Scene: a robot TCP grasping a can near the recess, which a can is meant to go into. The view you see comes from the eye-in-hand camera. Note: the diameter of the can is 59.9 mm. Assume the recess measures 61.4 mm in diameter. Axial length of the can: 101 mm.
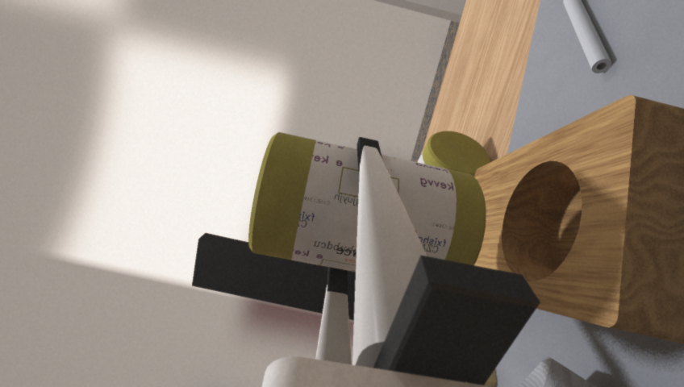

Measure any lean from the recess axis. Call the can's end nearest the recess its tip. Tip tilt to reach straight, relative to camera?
3° toward the camera.
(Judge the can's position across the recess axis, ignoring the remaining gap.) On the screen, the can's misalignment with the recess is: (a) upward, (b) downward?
(b) downward
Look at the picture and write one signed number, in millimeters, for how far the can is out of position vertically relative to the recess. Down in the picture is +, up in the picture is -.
+14.2 mm
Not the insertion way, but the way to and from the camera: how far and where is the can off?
6.9 mm too far from the camera
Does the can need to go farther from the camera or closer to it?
Closer to the camera, by 6.9 mm.
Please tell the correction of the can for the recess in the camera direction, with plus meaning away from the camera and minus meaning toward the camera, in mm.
-6.9 mm
